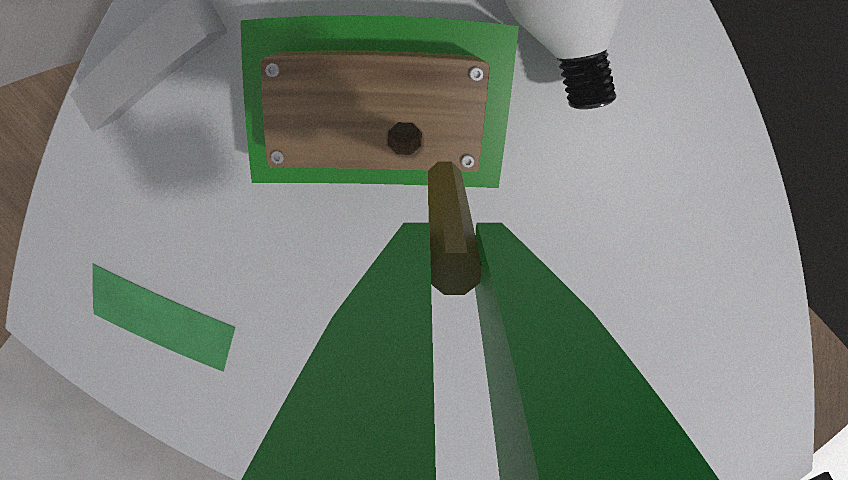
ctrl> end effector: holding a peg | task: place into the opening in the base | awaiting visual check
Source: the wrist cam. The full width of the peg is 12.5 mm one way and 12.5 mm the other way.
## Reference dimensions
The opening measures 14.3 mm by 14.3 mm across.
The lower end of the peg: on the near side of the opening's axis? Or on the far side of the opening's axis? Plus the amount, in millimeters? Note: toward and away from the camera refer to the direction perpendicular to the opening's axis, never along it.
10.5 mm to the far side
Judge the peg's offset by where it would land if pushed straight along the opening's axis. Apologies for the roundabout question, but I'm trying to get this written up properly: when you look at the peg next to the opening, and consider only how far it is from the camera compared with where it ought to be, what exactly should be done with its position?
Move it closer to the camera
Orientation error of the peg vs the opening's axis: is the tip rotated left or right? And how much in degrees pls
3.2 degrees right
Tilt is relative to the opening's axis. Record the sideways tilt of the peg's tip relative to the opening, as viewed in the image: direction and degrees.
Right, 3.2°
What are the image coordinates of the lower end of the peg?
[444, 177]
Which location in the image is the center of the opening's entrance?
[404, 139]
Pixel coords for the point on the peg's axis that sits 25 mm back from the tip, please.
[447, 205]
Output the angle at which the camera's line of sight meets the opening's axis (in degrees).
16.8
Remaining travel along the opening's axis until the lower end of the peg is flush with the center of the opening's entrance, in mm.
23.0 mm
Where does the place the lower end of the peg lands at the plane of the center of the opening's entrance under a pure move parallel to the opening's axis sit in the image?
[439, 157]
